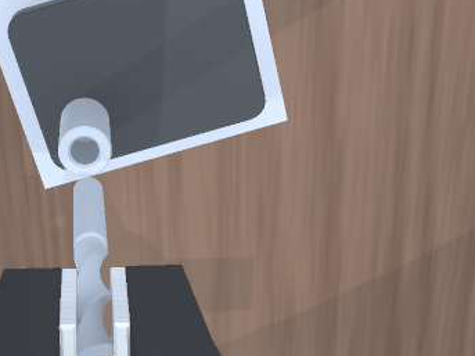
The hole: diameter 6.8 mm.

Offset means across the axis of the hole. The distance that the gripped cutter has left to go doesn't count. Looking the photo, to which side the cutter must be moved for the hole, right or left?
Left
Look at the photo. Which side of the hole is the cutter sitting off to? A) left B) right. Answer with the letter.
B
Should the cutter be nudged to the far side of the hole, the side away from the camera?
No
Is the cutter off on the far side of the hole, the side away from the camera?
Yes
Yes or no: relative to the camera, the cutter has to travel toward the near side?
Yes
